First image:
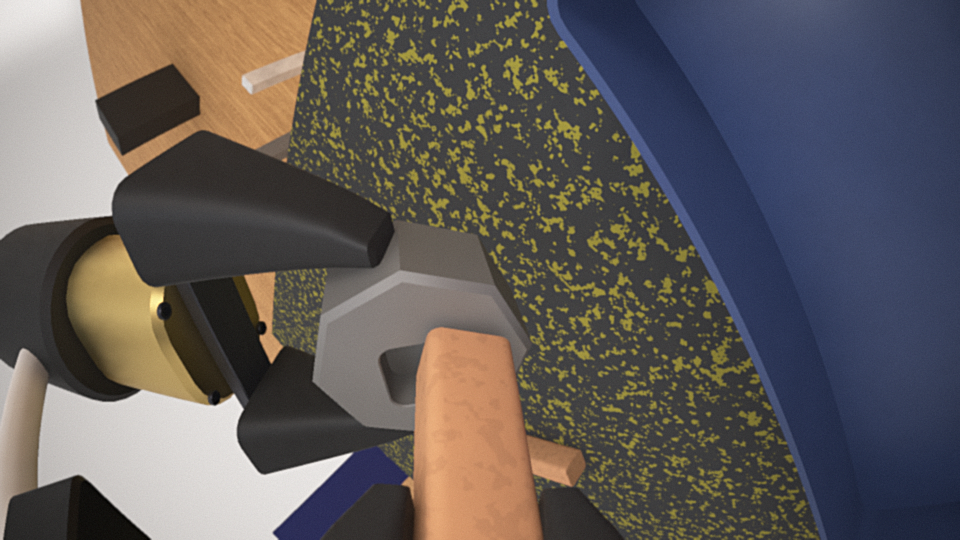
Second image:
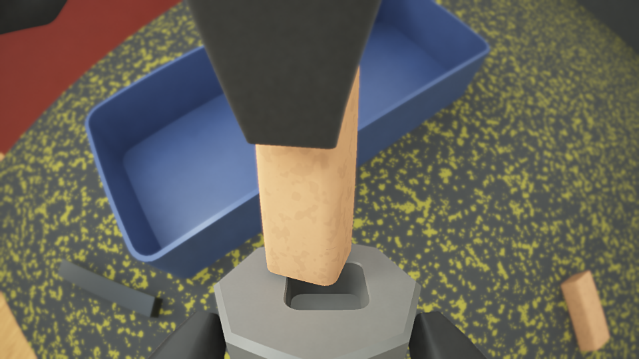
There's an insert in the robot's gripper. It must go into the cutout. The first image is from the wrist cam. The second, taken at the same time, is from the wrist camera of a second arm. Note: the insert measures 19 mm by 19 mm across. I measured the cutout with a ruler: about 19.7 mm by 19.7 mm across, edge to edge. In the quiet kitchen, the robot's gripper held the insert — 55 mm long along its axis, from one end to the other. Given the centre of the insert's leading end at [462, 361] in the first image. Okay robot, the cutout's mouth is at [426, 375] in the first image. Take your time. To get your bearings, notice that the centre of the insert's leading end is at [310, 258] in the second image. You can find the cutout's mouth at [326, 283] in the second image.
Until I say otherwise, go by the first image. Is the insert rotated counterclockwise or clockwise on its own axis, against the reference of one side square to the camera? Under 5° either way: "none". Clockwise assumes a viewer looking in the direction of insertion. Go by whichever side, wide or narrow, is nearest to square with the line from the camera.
clockwise
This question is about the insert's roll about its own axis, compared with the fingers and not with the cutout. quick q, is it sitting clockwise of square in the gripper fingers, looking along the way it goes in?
yes
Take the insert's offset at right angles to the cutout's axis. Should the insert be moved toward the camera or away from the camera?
away from the camera
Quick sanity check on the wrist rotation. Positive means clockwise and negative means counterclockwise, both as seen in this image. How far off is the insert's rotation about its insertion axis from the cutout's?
20°
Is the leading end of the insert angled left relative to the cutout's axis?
no
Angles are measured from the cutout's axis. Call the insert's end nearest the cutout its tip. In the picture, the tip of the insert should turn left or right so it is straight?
left
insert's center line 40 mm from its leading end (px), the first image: [472, 519]
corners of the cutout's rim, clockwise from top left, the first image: [376, 352], [462, 337], [471, 395], [394, 408]
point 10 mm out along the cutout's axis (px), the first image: [430, 407]
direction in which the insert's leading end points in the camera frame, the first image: [-0.07, -0.56, 0.83]
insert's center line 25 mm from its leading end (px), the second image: [309, 173]
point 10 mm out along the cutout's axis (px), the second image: [327, 249]
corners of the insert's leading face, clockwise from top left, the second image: [293, 234], [351, 246], [331, 287], [265, 270]
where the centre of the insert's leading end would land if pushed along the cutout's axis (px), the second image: [310, 263]
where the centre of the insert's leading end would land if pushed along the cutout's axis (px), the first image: [461, 356]
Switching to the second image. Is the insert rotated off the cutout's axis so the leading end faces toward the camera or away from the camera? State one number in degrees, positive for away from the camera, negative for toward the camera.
6
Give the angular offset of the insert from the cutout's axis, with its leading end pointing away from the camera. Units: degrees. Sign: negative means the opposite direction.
6
